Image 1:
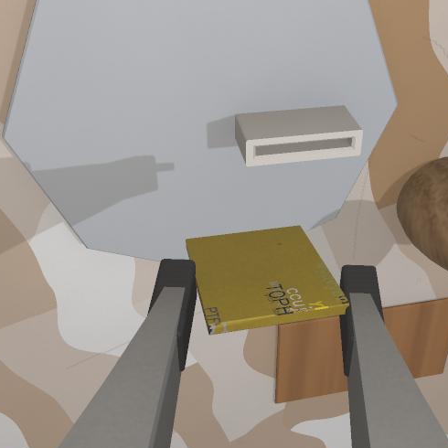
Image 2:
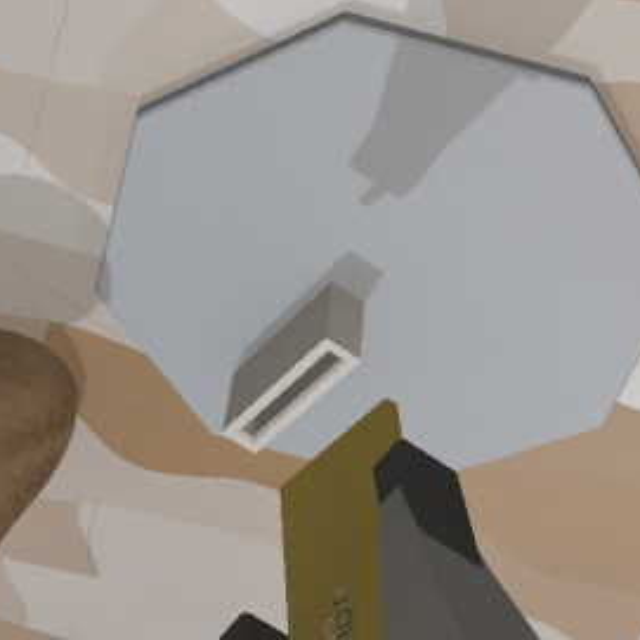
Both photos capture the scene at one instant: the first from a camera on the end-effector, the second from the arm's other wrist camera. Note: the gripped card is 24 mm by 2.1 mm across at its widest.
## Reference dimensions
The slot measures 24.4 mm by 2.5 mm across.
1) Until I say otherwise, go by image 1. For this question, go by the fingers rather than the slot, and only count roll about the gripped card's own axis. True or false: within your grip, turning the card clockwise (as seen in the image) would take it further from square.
False
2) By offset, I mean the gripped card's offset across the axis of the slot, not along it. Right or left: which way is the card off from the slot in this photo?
It's off to the left.
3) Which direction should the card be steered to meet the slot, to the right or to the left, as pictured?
It should be steered to the right.
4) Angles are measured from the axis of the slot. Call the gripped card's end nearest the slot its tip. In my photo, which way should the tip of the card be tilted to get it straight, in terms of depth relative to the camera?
Toward the camera
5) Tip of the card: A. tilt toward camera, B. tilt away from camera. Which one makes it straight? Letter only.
A
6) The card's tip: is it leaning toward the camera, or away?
away
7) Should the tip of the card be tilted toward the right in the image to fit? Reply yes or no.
yes
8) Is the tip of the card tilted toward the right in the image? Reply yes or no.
no
